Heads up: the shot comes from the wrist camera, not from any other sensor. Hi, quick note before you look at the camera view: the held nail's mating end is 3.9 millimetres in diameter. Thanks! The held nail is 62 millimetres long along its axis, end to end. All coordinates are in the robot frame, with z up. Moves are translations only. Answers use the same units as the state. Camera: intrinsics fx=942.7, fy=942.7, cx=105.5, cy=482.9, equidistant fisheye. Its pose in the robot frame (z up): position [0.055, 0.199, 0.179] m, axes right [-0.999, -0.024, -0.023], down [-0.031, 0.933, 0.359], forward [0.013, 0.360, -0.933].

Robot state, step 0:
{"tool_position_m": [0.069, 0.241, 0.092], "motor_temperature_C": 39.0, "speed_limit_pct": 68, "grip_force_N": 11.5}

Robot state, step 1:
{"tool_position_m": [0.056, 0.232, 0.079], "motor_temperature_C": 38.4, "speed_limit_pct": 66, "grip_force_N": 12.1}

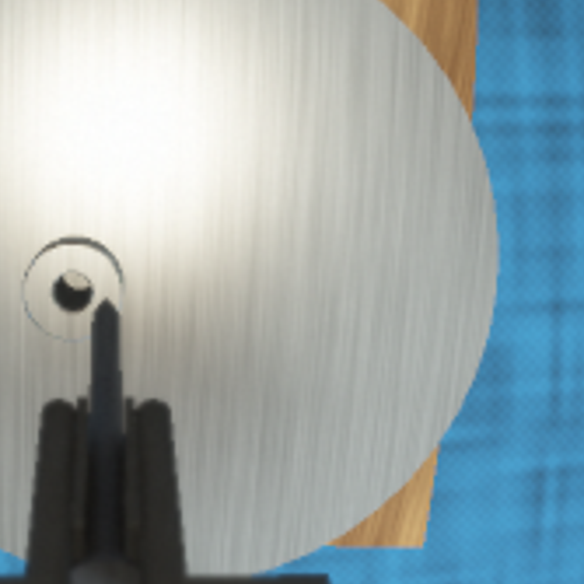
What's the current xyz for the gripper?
[0.056, 0.232, 0.079]

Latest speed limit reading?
66%

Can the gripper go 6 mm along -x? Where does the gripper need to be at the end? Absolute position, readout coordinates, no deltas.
[0.050, 0.232, 0.079]
